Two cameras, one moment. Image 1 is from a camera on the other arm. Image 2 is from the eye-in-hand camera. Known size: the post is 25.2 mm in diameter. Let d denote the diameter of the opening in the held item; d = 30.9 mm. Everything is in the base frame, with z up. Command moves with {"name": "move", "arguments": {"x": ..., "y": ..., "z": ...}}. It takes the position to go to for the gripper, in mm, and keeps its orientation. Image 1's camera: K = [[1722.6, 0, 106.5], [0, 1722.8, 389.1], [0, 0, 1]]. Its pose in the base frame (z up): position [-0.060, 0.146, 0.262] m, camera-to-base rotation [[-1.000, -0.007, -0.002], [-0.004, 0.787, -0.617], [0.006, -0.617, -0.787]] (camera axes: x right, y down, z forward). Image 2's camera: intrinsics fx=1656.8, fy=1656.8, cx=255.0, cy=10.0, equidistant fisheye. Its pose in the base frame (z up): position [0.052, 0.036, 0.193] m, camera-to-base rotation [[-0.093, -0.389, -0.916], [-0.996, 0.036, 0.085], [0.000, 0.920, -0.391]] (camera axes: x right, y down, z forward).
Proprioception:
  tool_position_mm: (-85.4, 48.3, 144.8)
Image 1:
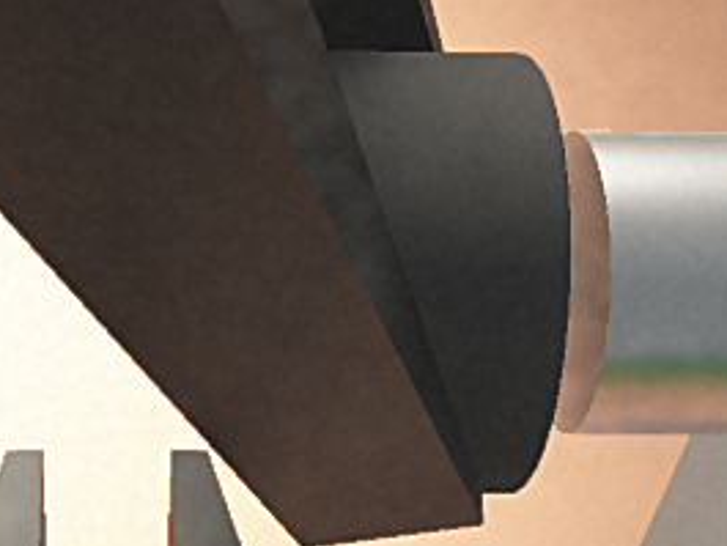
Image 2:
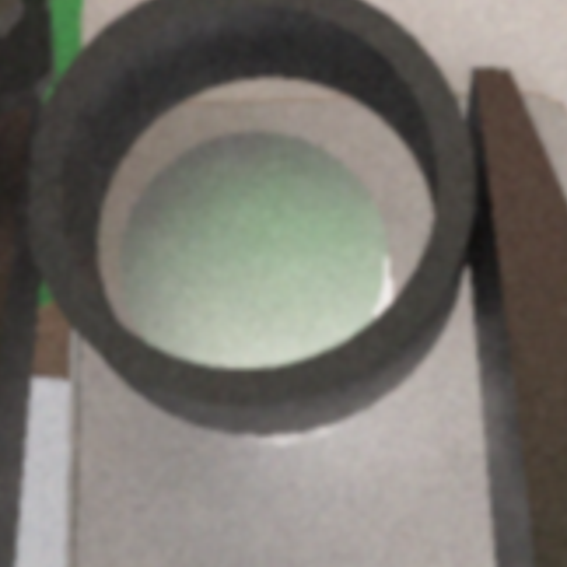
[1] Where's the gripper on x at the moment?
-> -85.4
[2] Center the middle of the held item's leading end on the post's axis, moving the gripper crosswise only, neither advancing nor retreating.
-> {"name": "move", "arguments": {"x": -85.4, "y": 49.9, "z": 145.7}}
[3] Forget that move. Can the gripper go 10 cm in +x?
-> {"name": "move", "arguments": {"x": 14.6, "y": 48.3, "z": 144.8}}
